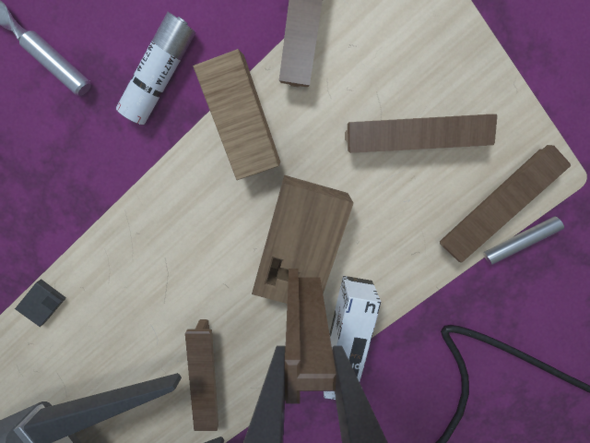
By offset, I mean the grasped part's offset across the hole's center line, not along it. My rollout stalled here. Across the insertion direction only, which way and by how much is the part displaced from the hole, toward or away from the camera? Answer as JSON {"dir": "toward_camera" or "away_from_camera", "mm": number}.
{"dir": "toward_camera", "mm": 5.8}
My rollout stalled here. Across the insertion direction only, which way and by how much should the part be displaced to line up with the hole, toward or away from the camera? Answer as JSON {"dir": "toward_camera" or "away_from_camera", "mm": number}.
{"dir": "away_from_camera", "mm": 5.8}
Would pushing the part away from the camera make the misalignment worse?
No
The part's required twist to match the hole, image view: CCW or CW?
CW
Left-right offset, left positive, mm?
-13.0 mm
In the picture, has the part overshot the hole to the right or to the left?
It has overshot to the right.
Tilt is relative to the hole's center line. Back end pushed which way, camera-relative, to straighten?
Away from the camera.
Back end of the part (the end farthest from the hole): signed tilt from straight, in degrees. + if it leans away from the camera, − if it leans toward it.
-2°
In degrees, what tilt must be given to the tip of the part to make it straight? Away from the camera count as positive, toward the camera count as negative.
-2°
